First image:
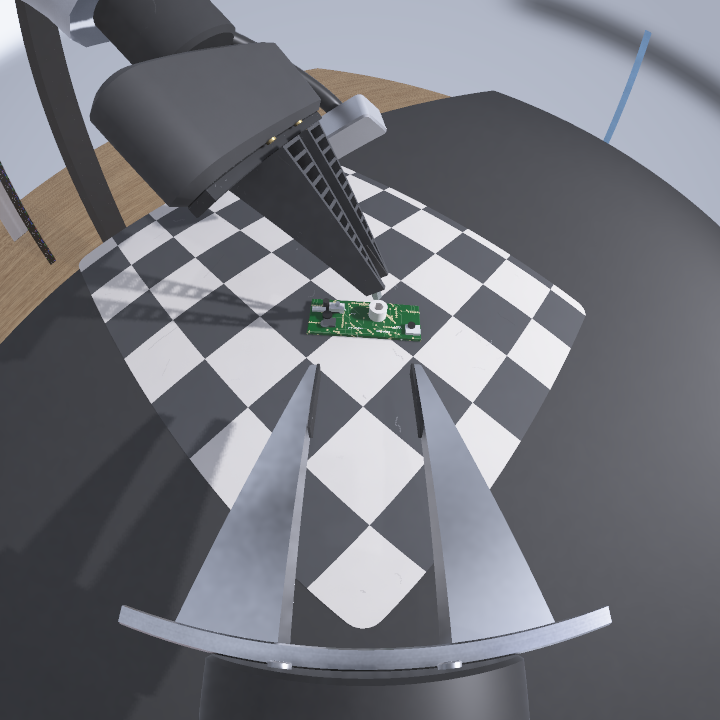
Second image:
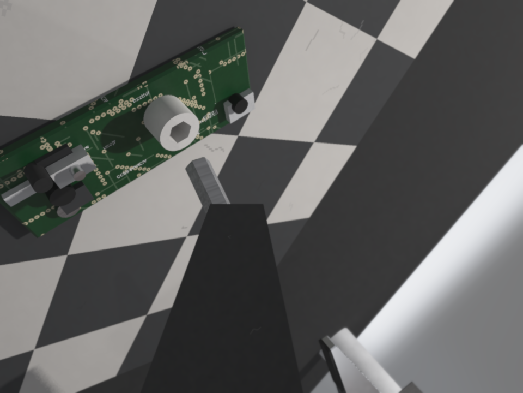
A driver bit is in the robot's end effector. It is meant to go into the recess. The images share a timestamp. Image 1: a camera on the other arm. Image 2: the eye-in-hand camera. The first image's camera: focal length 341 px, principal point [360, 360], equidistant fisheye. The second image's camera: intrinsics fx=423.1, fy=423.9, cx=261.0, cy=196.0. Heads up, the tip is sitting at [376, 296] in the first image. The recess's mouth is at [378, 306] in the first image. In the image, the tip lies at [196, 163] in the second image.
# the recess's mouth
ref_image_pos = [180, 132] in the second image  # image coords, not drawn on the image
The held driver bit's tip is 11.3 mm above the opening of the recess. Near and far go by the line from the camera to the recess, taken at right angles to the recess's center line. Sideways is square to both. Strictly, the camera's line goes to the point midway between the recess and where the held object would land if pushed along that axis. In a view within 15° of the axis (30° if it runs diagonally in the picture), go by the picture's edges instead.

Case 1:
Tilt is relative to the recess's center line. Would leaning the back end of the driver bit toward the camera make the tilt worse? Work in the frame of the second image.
No
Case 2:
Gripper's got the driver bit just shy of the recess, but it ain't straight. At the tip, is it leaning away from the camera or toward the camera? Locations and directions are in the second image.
Toward
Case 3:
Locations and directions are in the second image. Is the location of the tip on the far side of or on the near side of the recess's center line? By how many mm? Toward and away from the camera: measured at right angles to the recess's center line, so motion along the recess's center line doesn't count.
Far side, 0.4 mm
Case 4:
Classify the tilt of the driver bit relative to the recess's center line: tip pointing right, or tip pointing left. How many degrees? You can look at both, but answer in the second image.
Right, 15 deg
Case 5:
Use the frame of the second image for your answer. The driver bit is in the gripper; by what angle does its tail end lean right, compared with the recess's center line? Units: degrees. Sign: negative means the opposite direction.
-15
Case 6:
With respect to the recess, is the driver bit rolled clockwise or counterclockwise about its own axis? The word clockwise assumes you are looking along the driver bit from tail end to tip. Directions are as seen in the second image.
Clockwise
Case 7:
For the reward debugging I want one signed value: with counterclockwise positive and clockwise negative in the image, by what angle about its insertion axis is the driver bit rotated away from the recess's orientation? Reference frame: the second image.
-10°
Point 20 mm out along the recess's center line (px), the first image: [381, 286]
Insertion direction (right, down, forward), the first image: [-0.05, 0.52, 0.85]
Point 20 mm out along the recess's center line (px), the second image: [221, 176]
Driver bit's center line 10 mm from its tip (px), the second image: [212, 196]
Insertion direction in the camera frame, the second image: [-0.61, -0.63, 0.48]
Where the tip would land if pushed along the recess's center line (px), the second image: [174, 138]
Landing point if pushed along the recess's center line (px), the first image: [375, 307]
